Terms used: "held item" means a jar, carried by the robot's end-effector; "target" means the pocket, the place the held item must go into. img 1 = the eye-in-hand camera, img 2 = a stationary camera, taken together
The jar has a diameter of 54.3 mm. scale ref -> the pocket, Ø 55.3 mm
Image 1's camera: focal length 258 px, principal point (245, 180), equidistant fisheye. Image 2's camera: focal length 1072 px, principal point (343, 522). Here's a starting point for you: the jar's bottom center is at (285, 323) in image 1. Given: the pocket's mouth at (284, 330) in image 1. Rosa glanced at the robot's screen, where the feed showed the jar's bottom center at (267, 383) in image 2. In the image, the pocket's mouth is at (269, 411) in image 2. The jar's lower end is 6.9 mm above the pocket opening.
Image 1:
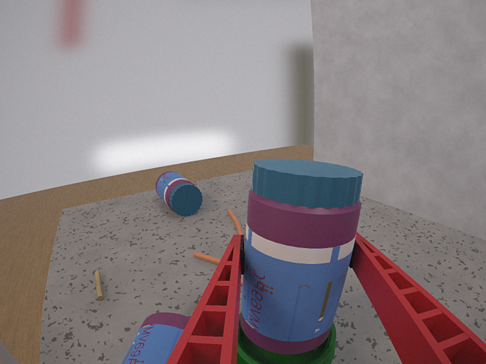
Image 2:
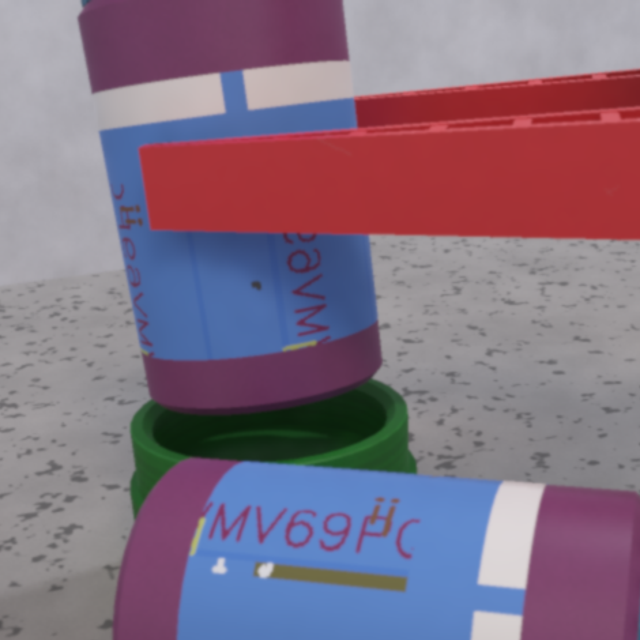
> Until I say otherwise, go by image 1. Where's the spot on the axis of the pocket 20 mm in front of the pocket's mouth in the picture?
(286, 308)

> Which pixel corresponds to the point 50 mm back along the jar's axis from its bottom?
(297, 252)

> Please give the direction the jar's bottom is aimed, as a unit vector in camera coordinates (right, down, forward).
[-0.06, 0.98, 0.21]

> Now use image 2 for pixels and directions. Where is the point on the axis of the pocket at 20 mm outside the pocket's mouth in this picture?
(262, 328)

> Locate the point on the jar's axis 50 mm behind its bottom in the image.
(233, 157)

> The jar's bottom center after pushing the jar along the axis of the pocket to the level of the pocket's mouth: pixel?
(269, 411)

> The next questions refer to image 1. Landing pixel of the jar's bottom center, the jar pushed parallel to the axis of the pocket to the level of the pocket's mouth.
(284, 330)

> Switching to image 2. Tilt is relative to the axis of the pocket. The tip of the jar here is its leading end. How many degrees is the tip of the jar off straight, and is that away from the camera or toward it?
6°, toward the camera

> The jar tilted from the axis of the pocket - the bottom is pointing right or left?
right
